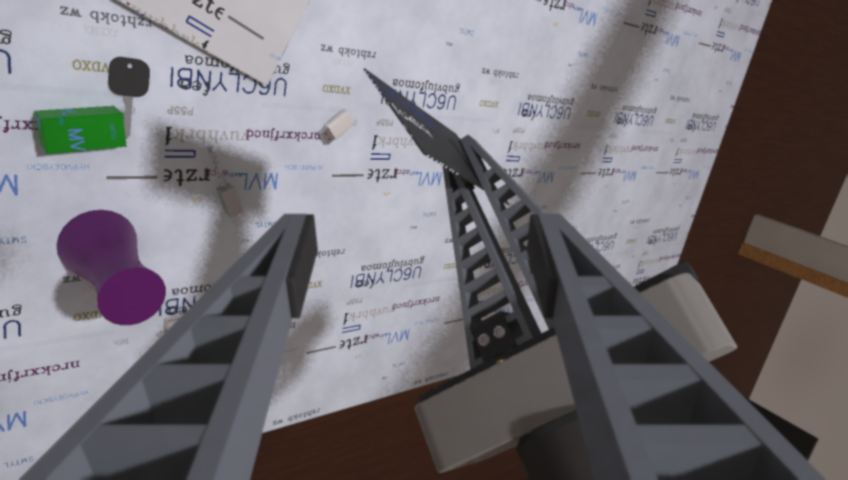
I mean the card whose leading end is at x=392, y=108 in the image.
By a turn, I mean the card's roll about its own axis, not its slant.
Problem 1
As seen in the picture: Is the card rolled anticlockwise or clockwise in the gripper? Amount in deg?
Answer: 10° anticlockwise
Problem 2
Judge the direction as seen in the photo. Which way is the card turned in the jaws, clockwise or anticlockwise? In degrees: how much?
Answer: 10° anticlockwise
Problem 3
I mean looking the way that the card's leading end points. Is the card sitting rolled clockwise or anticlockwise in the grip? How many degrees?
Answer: 10° clockwise
